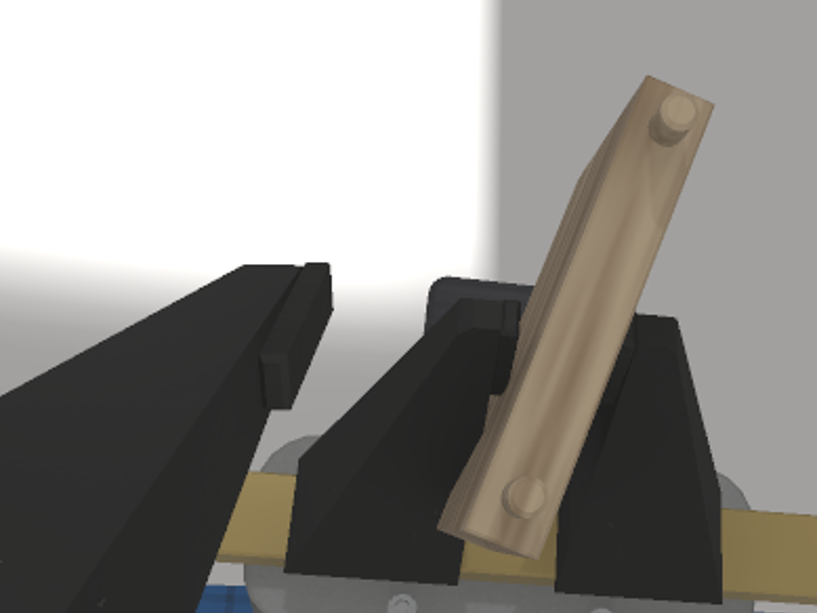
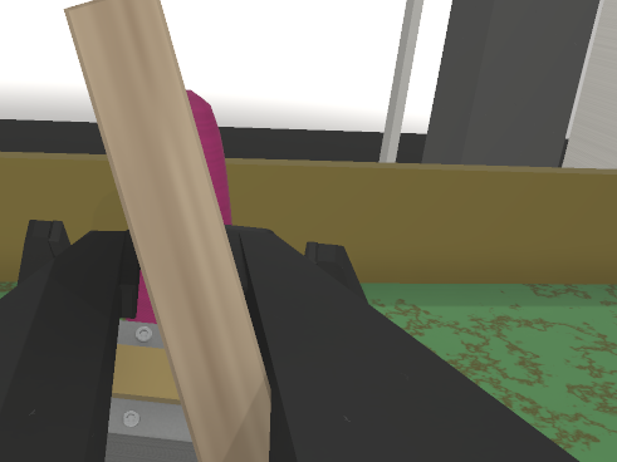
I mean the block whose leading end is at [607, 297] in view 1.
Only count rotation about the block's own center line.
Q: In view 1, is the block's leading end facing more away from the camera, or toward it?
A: Toward
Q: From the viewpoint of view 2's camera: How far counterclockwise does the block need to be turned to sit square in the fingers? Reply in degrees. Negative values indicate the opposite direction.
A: -17
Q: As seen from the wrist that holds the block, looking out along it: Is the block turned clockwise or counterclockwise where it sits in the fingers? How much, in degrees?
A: 17° counterclockwise
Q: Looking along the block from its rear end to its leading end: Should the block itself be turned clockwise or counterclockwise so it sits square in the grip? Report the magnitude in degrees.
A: 17° clockwise
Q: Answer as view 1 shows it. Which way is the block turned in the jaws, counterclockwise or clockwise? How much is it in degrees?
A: 17° clockwise
